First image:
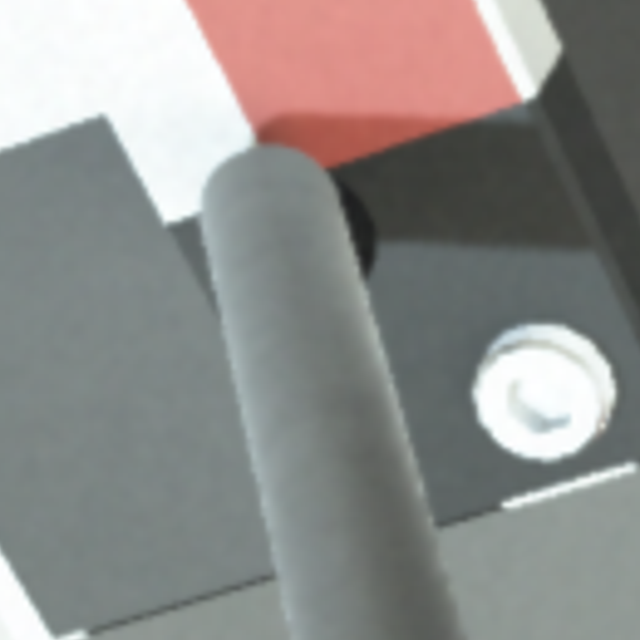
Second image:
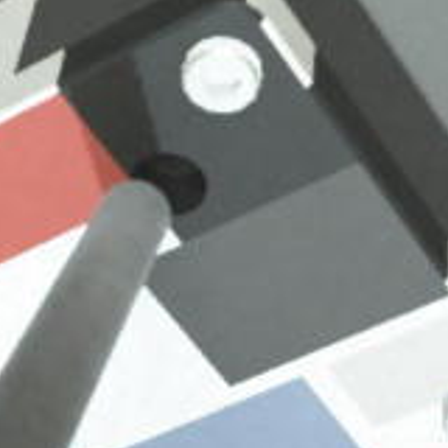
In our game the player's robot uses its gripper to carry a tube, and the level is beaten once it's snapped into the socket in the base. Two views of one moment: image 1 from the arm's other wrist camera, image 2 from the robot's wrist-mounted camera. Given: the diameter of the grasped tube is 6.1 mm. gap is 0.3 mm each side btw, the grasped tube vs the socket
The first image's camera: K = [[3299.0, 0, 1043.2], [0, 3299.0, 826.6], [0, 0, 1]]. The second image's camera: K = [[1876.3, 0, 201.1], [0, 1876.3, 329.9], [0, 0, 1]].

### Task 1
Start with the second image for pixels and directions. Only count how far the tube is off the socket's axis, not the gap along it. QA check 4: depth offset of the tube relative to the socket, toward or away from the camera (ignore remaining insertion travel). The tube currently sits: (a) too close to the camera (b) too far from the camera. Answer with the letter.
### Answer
b
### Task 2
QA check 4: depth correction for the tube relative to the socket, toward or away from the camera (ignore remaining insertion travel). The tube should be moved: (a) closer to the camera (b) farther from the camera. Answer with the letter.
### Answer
a
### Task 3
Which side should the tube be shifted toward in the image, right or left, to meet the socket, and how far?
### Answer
Right, 2.3 mm
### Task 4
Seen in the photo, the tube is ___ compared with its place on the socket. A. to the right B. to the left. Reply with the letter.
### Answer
B
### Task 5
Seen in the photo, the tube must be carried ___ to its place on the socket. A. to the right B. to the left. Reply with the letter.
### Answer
A
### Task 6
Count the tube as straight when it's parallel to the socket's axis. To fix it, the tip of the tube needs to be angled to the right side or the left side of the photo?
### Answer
It needs to be angled to the left side.
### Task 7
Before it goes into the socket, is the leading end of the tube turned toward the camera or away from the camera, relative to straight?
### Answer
away
